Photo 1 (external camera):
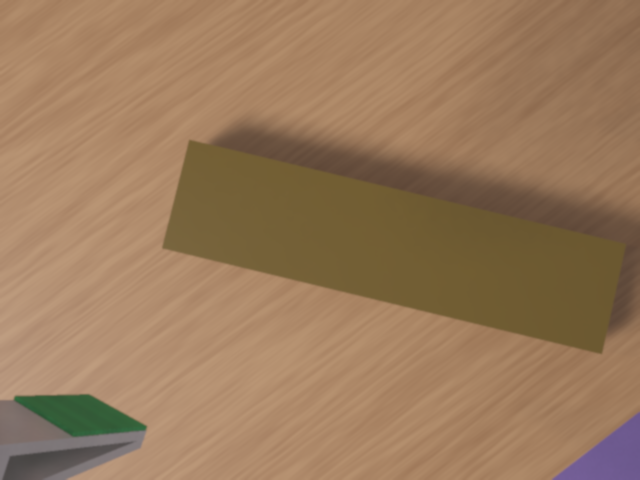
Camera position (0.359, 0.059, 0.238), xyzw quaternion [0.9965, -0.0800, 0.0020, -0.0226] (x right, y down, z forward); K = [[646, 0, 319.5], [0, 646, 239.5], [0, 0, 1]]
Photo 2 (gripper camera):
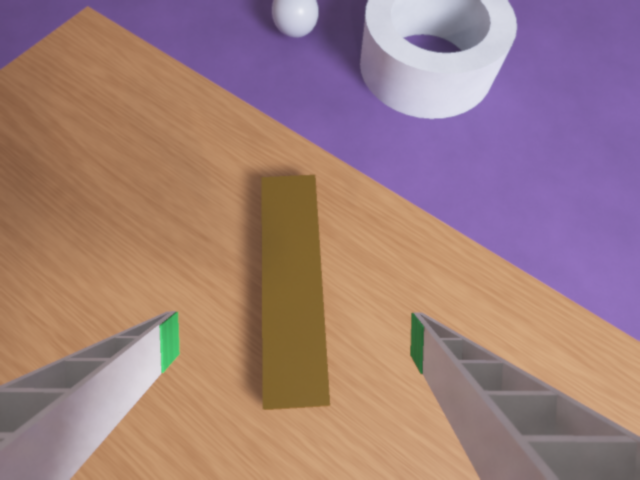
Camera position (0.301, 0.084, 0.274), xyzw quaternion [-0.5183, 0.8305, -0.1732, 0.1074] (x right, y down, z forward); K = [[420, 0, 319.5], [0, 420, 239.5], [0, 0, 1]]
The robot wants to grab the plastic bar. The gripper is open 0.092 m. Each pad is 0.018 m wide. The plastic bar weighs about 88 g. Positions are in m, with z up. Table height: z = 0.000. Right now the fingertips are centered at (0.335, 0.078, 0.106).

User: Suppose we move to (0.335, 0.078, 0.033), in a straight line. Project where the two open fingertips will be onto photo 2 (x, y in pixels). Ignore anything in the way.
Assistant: (219, 358) and (384, 359)

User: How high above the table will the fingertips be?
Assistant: 0.033 m

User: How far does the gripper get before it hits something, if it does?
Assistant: All the way

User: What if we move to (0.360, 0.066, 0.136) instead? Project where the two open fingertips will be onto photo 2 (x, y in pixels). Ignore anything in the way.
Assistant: (162, 236) and (419, 238)

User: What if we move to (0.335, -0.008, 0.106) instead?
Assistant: (370, 244) and (582, 245)

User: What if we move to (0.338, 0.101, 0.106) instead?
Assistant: (120, 351) and (356, 352)
